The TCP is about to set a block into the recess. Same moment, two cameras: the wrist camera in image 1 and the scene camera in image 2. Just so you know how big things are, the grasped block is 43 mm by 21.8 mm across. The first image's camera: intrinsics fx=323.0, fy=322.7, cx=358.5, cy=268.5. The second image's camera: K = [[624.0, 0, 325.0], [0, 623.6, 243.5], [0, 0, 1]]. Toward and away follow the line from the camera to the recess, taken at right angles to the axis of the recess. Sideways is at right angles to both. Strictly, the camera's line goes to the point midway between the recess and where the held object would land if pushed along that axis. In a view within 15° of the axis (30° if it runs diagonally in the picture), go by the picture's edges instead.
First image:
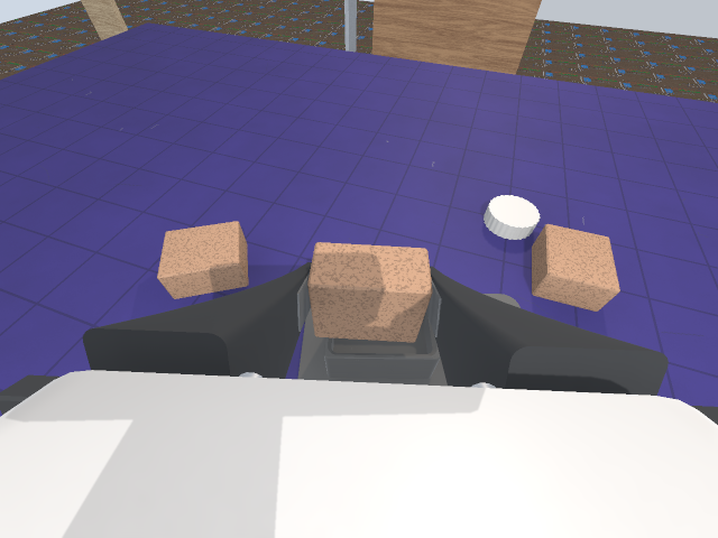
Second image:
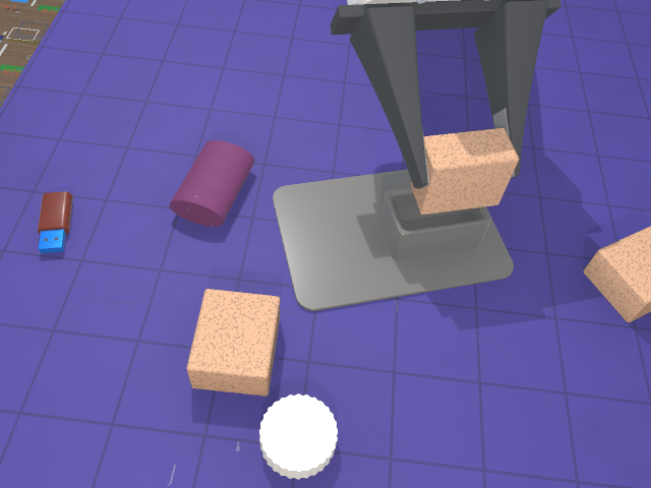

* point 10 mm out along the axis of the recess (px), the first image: (383, 316)
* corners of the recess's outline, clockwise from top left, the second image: (391, 194), (469, 183), (485, 217), (404, 229)
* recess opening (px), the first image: (381, 327)
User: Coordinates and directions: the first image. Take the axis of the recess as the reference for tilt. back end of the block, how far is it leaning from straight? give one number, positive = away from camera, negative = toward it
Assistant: +2°
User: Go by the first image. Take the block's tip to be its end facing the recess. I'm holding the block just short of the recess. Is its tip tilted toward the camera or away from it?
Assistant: Toward the camera.
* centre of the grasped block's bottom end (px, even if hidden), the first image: (365, 318)
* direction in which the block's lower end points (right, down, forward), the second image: [-0.05, 0.56, 0.83]
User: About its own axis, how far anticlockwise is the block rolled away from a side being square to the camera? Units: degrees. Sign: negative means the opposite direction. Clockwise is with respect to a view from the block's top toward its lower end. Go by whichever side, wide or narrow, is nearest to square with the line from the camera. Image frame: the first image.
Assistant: 3
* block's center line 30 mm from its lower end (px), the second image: (467, 156)
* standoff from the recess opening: 7.7 mm
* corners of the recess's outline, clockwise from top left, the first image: (334, 304), (427, 305), (434, 352), (330, 351)
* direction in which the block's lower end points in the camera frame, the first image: [-0.03, 0.65, 0.76]
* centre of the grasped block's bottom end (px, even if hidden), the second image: (454, 194)
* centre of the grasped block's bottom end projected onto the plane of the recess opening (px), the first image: (365, 327)
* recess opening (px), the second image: (437, 205)
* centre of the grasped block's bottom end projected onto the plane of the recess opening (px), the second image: (450, 203)
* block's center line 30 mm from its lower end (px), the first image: (369, 276)
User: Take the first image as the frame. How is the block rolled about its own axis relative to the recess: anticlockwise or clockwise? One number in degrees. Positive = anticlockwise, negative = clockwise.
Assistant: -2
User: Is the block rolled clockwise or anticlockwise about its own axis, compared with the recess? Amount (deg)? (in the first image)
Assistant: clockwise, 2 degrees
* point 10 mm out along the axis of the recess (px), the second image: (441, 193)
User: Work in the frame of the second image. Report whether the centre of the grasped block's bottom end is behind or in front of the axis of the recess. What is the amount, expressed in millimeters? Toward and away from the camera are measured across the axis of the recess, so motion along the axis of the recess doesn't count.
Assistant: behind, 4.1 mm
